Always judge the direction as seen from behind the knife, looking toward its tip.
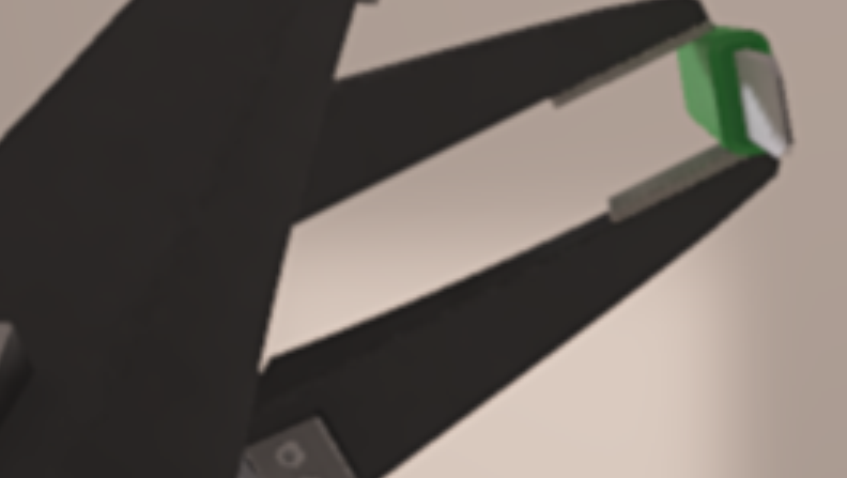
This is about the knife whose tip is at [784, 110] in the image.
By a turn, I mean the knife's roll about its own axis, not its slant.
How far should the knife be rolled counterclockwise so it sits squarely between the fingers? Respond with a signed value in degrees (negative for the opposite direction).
-17
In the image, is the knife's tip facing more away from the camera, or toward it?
Toward
